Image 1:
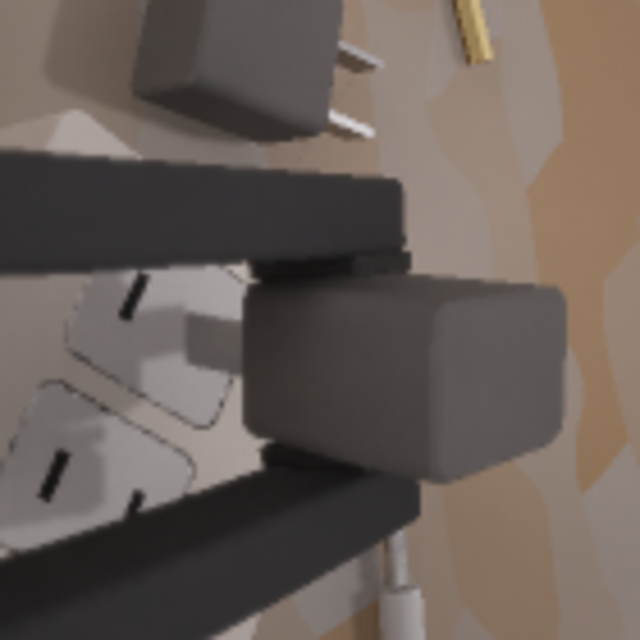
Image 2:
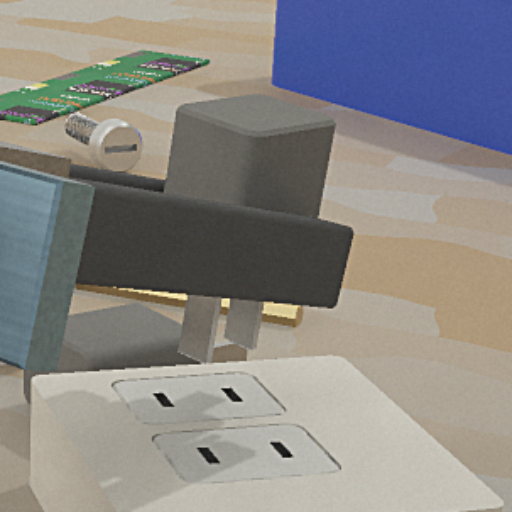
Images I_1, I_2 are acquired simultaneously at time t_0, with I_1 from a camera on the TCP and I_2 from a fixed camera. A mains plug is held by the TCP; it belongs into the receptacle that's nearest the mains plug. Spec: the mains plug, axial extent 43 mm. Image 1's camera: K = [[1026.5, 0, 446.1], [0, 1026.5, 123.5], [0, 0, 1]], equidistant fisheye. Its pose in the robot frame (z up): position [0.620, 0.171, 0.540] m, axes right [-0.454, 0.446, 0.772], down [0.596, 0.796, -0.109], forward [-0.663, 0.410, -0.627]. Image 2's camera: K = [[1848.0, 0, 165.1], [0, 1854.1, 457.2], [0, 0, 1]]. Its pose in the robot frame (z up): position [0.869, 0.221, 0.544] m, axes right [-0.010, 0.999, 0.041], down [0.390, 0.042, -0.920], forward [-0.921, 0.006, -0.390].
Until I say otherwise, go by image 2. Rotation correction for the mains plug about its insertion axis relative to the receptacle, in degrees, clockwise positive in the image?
+33

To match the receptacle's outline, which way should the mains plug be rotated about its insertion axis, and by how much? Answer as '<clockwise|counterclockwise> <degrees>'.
clockwise 33

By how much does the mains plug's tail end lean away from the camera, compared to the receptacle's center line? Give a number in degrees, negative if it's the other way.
-1

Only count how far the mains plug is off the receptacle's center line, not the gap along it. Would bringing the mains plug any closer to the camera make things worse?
No
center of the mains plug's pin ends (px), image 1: (225, 332)
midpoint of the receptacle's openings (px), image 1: (169, 320)
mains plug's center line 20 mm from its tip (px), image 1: (341, 353)
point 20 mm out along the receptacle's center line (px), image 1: (267, 325)
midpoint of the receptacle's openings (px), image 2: (197, 397)
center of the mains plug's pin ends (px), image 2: (217, 351)
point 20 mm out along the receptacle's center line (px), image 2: (203, 288)
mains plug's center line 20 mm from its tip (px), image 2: (235, 242)
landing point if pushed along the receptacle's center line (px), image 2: (214, 395)
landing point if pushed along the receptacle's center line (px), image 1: (187, 329)
